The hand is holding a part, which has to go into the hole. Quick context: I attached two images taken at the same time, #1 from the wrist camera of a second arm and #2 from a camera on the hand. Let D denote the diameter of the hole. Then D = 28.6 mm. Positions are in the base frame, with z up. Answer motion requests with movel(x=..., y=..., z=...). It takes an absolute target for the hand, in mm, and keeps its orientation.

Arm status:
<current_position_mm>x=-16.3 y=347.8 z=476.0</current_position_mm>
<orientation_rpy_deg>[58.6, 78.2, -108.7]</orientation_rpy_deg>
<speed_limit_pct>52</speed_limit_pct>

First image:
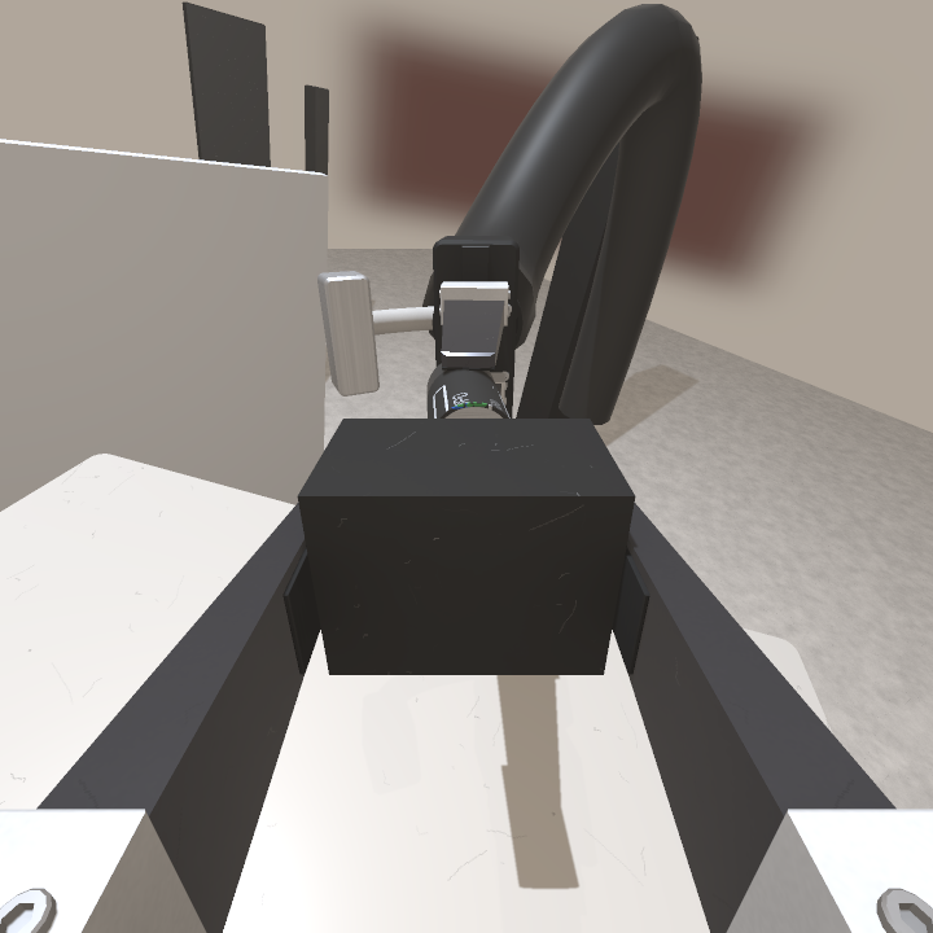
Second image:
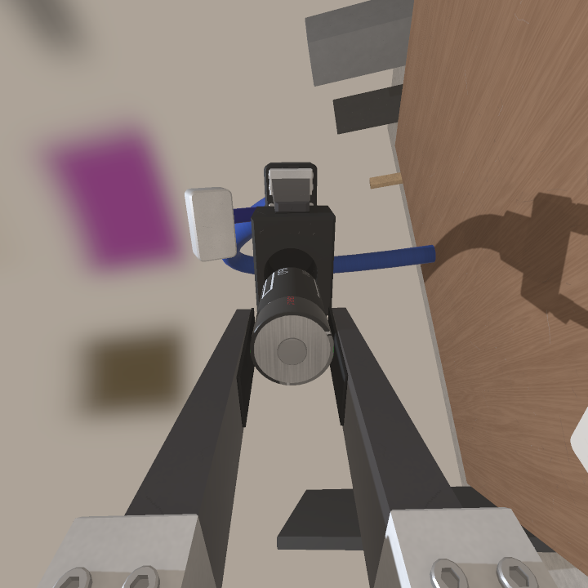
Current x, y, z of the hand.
x=-16.3 y=347.8 z=476.0
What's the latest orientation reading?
[58.6, 78.2, -108.7]
